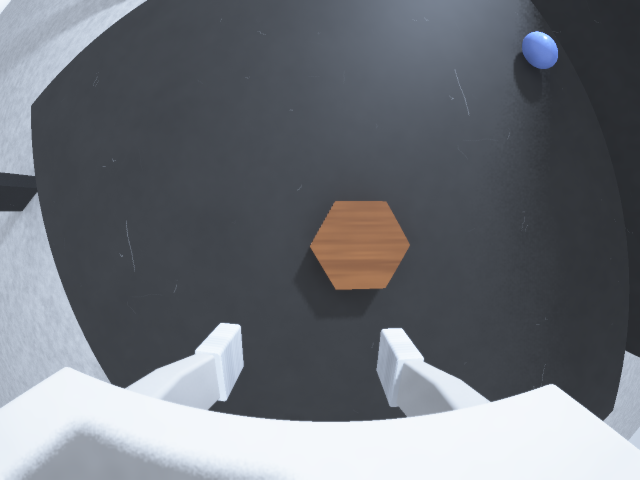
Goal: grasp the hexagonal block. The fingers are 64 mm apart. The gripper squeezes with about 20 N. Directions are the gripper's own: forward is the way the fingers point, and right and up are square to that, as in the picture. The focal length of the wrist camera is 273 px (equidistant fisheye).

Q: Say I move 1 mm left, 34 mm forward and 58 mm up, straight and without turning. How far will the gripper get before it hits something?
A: All the way

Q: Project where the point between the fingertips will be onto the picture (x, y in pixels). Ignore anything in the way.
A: (313, 222)

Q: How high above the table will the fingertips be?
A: 45 mm
